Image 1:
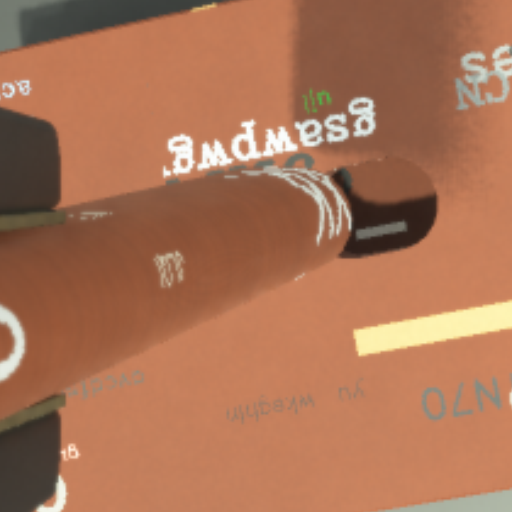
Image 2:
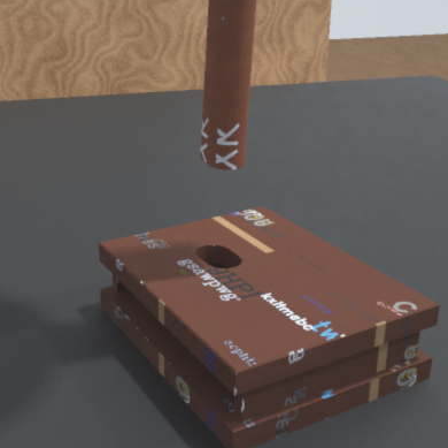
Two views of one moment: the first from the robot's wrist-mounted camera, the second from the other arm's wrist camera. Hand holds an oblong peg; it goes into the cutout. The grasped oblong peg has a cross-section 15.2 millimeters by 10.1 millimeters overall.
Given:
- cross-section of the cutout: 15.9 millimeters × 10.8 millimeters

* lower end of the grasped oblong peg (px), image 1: (276, 218)
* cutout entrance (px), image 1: (370, 208)
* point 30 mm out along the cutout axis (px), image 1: (304, 226)
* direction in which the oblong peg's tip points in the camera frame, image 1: [0.18, -0.05, 0.98]
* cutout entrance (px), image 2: (218, 256)
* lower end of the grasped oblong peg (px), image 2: (221, 160)
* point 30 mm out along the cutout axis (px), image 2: (220, 158)
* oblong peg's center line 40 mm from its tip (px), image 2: (231, 12)
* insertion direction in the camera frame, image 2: [0.02, 0.95, 0.32]
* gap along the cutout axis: 30 mm
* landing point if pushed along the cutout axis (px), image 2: (219, 260)
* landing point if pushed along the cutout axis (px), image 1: (348, 201)
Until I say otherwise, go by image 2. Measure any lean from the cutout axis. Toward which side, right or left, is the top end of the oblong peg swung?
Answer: right
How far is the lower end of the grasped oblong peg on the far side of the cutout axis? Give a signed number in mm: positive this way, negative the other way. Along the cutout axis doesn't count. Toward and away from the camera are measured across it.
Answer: -3
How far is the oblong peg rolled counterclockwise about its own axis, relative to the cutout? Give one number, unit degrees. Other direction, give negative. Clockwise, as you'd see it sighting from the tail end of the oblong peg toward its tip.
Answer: -11.3
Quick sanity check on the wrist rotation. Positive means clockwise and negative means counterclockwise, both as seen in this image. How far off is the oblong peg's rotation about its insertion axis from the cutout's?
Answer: 11.3°
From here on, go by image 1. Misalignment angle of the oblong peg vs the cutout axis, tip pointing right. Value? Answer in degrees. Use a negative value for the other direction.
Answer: 0.9
